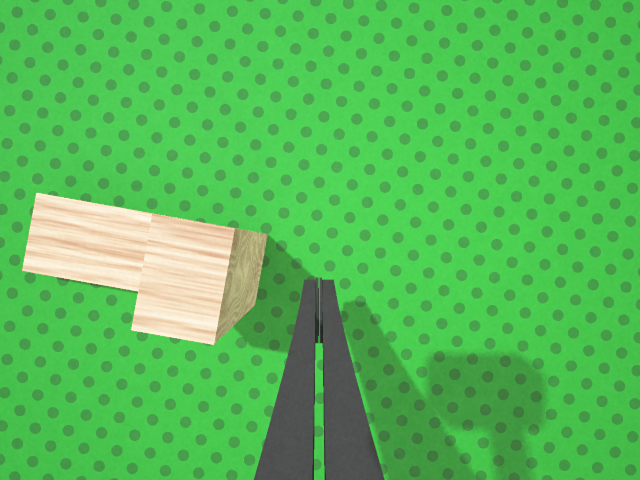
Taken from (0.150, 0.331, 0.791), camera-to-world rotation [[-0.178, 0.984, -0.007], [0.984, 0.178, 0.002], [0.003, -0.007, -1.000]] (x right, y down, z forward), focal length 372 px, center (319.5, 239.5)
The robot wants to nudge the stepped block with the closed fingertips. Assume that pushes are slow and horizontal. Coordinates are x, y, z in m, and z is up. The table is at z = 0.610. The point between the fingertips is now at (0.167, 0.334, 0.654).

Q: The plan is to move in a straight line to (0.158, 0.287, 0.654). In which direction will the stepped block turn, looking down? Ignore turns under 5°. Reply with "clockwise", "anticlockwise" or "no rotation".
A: anticlockwise

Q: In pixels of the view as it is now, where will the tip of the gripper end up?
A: (199, 241)

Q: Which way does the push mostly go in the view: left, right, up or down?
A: left

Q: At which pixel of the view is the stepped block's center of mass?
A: (173, 259)

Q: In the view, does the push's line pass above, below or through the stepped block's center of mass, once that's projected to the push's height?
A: Above it
